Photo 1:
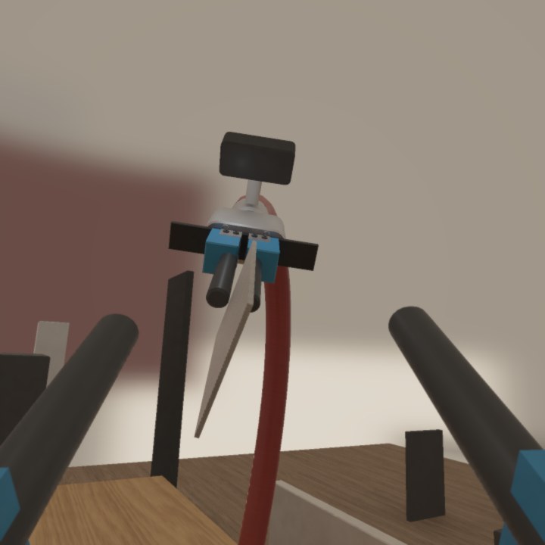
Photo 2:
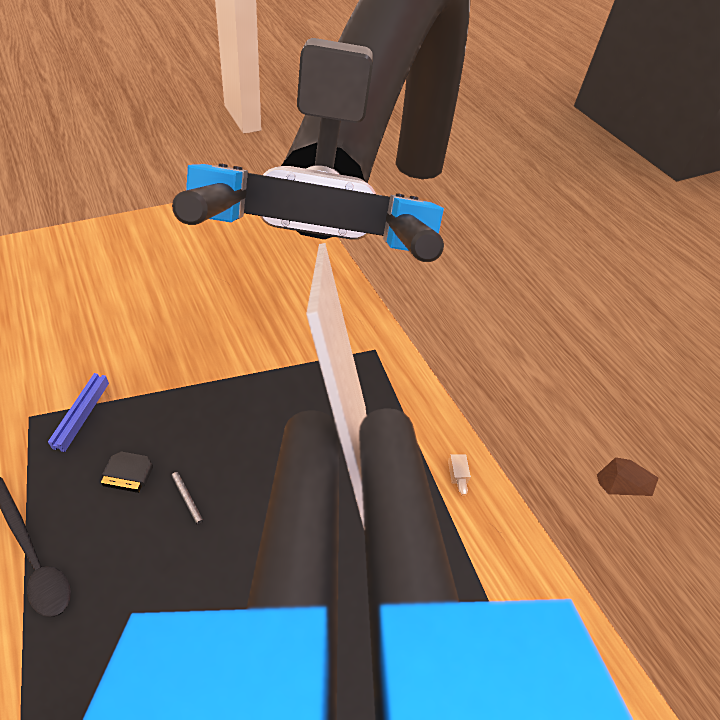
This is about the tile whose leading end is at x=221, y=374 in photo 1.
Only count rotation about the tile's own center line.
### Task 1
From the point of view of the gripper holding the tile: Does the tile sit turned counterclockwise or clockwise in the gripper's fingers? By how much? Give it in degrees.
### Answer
counterclockwise, 12°
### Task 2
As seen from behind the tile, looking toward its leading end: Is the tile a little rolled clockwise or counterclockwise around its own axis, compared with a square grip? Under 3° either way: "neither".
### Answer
counterclockwise
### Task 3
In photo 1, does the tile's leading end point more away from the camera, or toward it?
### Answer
toward
